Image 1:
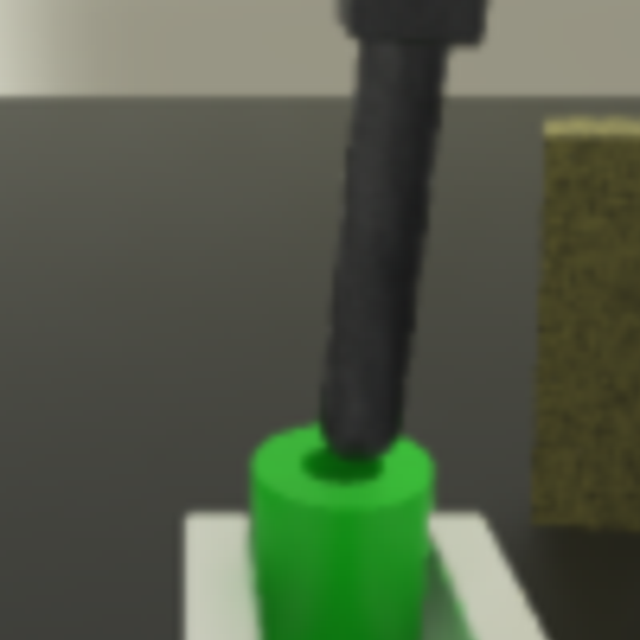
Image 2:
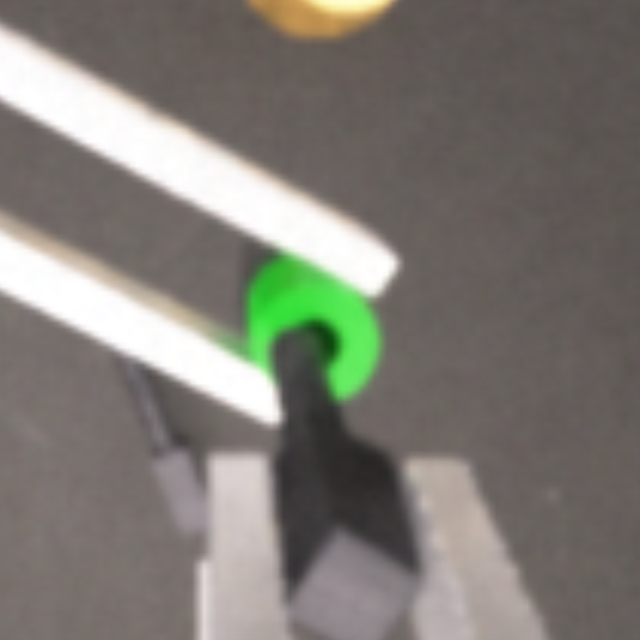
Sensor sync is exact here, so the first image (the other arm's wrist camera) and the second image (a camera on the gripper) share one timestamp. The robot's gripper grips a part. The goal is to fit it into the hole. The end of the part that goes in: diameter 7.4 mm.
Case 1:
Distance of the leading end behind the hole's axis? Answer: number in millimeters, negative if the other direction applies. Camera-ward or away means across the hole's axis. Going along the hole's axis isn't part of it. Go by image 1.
-3
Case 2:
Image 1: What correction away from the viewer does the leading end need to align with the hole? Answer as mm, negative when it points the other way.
+3
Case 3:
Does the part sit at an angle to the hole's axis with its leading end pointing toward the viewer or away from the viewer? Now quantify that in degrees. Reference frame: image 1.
5 degrees toward
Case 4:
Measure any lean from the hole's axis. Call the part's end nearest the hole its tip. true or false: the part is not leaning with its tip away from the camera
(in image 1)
true
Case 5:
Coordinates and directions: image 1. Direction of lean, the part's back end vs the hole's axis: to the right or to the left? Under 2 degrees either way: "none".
right
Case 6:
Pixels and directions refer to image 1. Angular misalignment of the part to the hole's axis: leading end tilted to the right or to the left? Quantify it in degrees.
4 degrees left
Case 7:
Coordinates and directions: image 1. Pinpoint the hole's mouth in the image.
x=342, y=465
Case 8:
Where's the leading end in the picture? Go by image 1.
x=355, y=460
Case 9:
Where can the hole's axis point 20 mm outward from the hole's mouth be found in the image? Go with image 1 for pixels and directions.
x=351, y=258
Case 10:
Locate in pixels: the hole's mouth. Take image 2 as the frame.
x=314, y=345
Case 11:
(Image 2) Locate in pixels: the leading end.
x=291, y=342
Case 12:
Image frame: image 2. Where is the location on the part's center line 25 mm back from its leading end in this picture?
x=310, y=421
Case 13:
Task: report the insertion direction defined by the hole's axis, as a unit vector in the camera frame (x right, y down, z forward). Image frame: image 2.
[0.01, -0.27, 0.96]
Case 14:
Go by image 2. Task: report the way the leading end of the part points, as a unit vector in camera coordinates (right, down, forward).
[-0.03, -0.37, 0.93]
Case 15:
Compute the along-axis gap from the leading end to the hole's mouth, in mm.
2
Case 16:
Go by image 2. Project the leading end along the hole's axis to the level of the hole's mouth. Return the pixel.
x=290, y=338
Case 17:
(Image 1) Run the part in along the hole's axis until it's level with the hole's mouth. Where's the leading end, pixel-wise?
x=354, y=482
